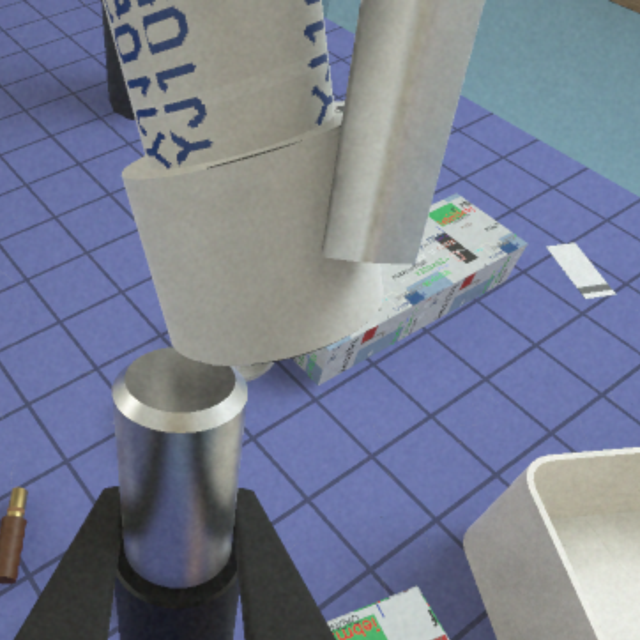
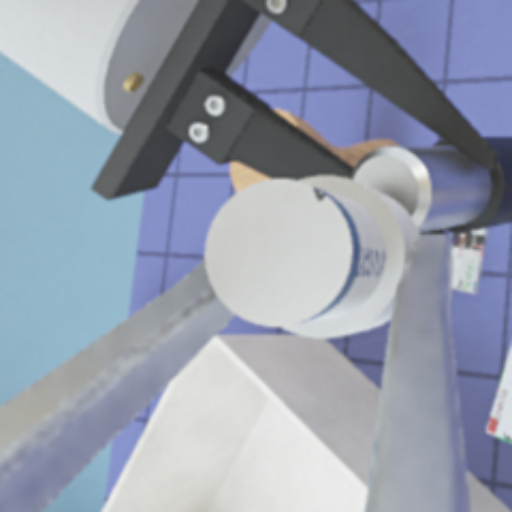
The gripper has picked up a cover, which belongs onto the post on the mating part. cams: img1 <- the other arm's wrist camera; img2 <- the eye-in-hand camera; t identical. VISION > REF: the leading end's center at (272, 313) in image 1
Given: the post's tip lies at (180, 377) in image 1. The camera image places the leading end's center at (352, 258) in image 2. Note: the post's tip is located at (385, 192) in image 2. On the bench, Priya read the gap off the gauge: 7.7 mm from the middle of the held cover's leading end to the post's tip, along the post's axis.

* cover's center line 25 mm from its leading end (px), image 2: (321, 255)
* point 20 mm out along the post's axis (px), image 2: (337, 198)
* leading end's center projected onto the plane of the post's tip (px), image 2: (370, 254)
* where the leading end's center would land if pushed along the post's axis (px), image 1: (267, 359)

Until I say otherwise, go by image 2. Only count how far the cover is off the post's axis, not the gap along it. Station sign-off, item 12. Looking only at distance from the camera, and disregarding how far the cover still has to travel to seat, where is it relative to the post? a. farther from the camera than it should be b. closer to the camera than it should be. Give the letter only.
a

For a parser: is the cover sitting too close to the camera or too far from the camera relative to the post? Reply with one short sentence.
It is too far from the camera.

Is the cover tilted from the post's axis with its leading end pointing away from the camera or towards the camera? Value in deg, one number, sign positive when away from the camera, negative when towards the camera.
17

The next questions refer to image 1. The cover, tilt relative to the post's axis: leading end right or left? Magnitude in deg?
16° right

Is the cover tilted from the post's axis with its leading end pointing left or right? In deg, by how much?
16° right

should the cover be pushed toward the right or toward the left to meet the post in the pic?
toward the left

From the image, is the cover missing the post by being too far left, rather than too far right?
No

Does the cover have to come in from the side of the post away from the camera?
Yes
